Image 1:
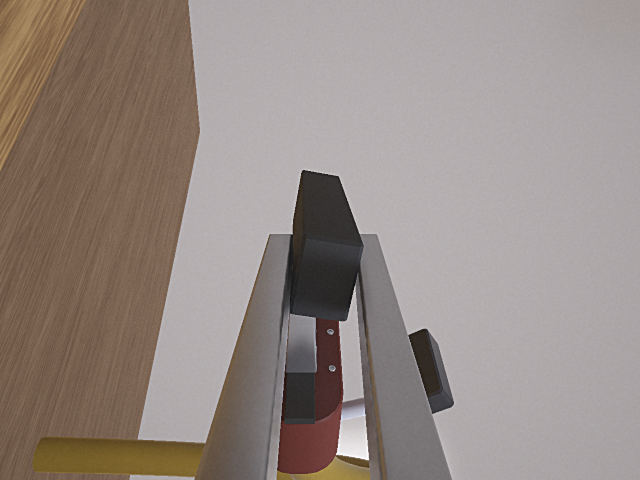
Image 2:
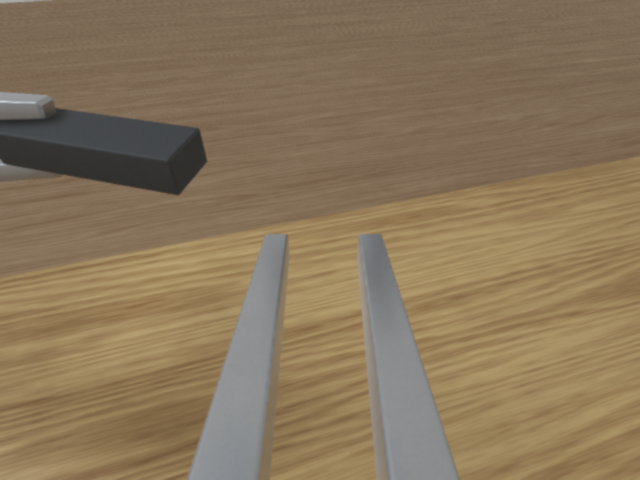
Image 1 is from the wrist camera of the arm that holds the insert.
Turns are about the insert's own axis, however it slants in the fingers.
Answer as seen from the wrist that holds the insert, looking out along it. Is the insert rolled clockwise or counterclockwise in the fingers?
Clockwise
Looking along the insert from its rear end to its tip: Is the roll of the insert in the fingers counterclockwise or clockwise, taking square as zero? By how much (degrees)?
11 degrees clockwise
